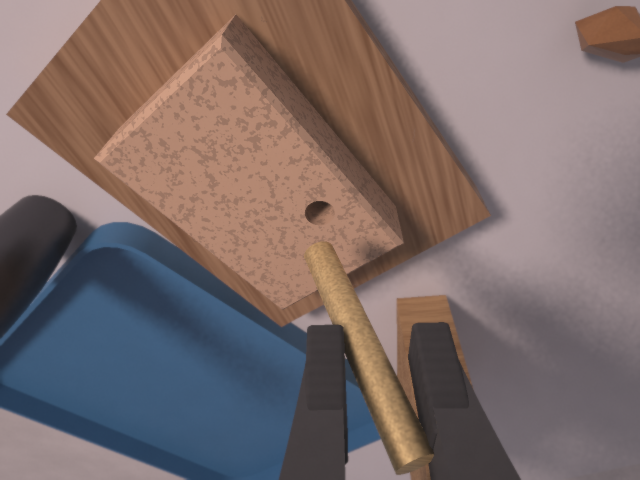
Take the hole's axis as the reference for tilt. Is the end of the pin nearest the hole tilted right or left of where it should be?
left
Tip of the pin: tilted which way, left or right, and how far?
20° to the left
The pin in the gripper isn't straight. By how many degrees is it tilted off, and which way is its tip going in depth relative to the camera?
7°, tip toward the camera
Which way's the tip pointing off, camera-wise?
Toward the camera.
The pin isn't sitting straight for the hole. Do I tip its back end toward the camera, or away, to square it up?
Toward
